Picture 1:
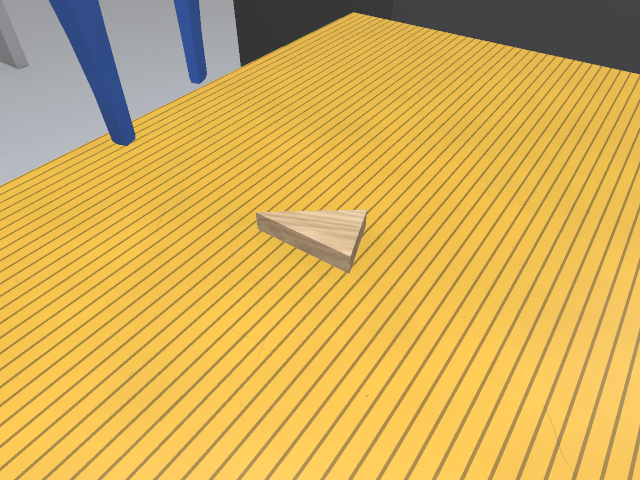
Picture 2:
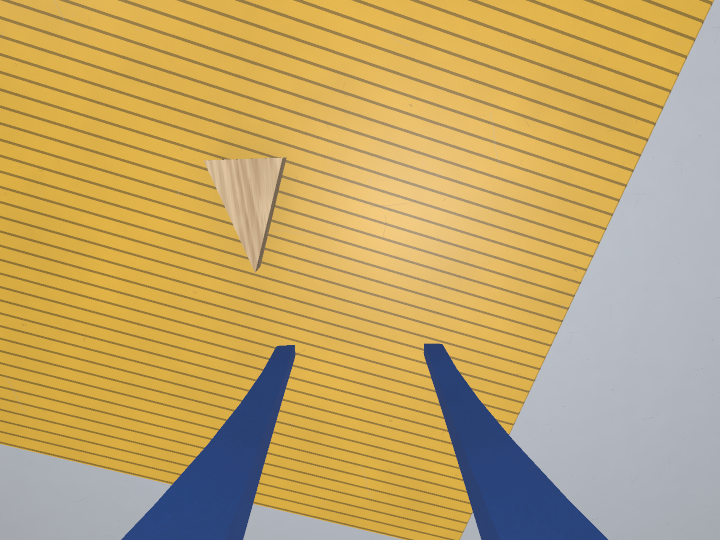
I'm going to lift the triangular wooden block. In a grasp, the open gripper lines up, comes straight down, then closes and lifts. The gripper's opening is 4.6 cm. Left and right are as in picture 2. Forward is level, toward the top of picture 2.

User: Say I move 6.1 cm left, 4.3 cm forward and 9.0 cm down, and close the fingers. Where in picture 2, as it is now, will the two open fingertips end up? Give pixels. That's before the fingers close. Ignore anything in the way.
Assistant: (202, 200) and (287, 199)

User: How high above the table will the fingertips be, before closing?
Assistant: 2.0 cm

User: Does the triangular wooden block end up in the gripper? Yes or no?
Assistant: No
